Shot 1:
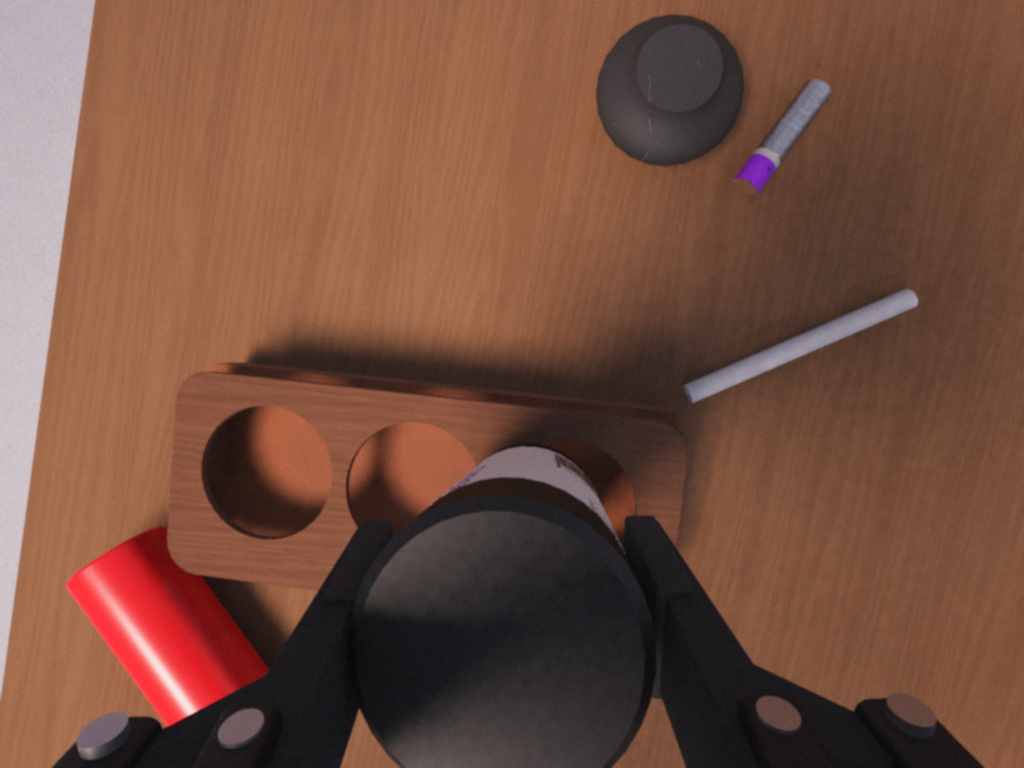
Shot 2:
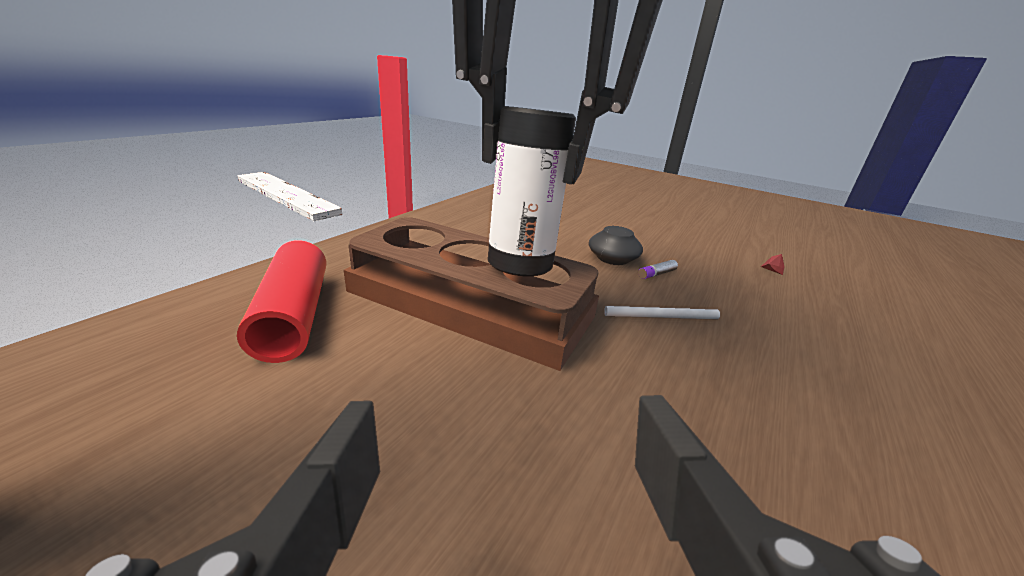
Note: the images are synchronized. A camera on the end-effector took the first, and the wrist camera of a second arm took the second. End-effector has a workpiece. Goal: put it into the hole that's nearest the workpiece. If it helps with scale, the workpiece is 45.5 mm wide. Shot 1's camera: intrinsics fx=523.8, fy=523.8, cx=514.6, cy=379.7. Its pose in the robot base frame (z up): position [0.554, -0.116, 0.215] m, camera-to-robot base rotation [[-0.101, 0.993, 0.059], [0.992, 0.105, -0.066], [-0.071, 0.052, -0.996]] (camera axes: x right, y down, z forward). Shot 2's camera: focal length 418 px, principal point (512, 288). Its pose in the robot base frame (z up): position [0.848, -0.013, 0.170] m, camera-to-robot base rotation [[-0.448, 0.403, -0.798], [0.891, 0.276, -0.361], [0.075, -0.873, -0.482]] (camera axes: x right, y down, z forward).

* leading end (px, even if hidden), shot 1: (529, 511)
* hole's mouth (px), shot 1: (565, 509)
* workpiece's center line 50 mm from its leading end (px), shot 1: (519, 555)
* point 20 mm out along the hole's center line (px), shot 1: (567, 529)
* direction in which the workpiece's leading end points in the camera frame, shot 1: [0.07, 0.04, 1.00]
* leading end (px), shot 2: (520, 264)
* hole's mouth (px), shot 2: (536, 271)
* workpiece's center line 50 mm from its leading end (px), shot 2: (528, 192)
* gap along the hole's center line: 2.1 mm
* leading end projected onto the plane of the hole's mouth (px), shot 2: (519, 267)
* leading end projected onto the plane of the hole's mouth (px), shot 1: (529, 509)
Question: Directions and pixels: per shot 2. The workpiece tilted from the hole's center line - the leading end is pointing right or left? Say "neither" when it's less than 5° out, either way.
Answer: neither
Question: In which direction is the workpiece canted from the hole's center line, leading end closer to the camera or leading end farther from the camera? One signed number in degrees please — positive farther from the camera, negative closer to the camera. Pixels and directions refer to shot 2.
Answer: -5
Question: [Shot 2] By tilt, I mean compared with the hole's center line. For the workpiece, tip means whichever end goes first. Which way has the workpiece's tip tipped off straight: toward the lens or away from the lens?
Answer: Toward the lens, by 5°.
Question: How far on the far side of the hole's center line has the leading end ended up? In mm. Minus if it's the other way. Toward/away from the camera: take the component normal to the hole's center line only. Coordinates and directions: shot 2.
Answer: 3.0
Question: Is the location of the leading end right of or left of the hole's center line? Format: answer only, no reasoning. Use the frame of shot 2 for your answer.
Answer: left
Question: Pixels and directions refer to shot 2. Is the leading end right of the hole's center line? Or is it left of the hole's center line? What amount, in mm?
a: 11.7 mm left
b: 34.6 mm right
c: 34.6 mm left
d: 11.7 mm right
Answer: a
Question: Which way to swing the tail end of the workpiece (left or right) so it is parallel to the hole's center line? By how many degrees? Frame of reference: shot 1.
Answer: 0°
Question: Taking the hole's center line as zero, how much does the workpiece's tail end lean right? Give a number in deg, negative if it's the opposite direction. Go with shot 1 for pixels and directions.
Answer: 0
